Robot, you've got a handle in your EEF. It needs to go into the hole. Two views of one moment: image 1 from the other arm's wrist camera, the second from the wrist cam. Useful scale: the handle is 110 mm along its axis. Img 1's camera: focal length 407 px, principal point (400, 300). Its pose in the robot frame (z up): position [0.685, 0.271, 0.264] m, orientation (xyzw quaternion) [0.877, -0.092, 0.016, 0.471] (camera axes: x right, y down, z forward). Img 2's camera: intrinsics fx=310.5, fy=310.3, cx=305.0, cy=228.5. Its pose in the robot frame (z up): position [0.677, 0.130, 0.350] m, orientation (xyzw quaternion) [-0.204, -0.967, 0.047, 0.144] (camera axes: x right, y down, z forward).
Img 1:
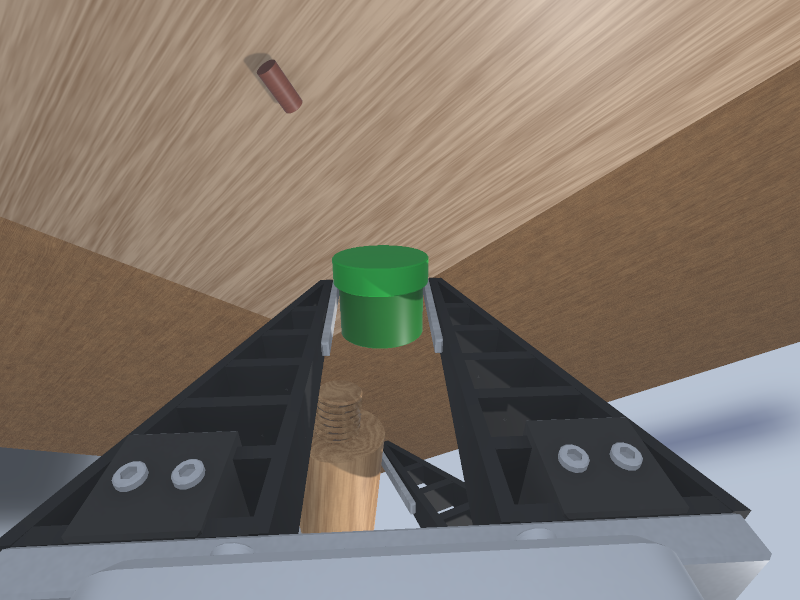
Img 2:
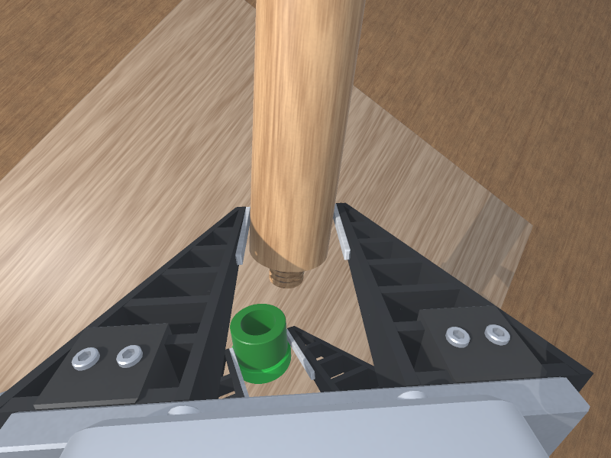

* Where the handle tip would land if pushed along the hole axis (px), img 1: (336, 333)
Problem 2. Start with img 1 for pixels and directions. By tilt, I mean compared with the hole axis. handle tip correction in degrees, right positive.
-6
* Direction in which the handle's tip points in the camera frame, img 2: [-0.10, 0.87, 0.47]
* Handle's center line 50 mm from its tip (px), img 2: (295, 171)
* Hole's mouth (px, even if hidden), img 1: (382, 330)
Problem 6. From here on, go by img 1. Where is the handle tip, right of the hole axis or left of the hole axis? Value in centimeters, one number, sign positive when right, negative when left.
-1.48
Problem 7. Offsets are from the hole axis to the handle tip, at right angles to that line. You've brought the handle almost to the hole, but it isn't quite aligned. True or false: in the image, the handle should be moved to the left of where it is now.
False
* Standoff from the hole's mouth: 2.15 cm
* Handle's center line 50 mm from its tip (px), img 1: (332, 508)
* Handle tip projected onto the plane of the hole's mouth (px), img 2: (288, 314)
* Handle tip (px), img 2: (286, 278)
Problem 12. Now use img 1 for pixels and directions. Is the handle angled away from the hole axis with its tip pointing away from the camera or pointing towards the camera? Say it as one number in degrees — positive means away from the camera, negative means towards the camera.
3
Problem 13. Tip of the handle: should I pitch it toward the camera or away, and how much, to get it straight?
Toward, 3°
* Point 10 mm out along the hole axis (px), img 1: (382, 357)
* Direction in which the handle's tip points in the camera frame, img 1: [0.10, -0.95, -0.29]
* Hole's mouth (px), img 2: (258, 322)
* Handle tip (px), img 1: (339, 390)
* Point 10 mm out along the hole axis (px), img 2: (256, 305)
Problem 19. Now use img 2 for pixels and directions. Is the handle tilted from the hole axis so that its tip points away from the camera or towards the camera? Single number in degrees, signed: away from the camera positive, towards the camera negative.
1
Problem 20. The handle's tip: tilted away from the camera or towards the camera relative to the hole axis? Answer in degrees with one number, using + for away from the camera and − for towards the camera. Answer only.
1
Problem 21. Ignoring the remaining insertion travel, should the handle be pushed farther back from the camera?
No.
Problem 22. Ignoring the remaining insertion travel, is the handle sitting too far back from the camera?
Yes.
